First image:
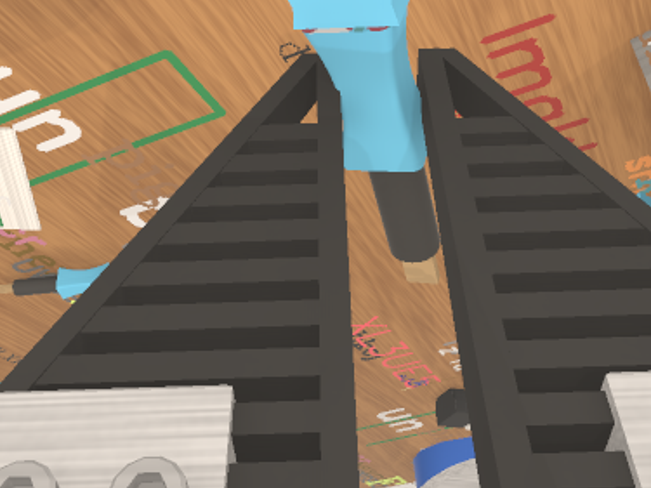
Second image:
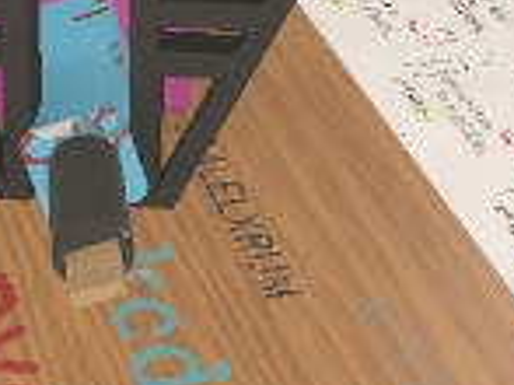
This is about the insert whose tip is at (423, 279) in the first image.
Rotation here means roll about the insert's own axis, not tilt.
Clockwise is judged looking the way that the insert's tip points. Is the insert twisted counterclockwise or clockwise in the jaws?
clockwise
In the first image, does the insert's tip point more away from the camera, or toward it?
away
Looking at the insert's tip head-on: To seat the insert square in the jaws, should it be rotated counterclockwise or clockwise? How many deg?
clockwise, 18°
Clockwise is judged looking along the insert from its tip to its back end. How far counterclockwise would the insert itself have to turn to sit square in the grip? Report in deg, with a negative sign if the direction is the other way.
-18
